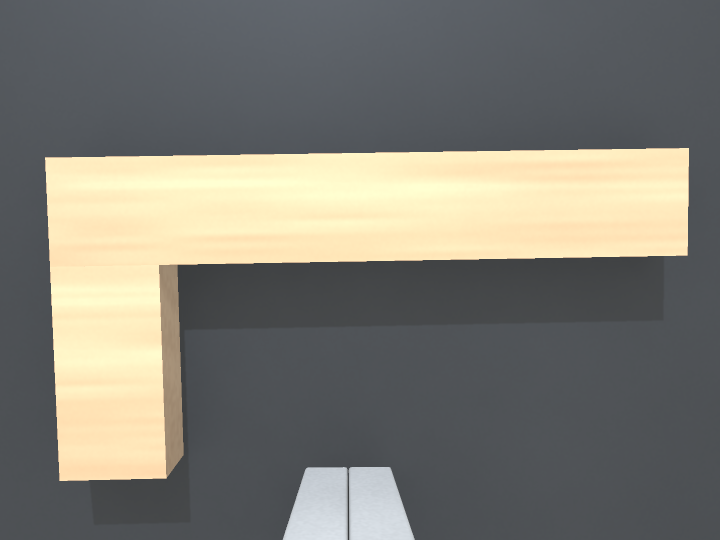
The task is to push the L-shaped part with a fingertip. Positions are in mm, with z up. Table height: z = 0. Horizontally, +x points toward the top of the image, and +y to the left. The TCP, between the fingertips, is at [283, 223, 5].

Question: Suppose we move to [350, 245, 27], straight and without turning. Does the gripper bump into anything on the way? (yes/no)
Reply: no
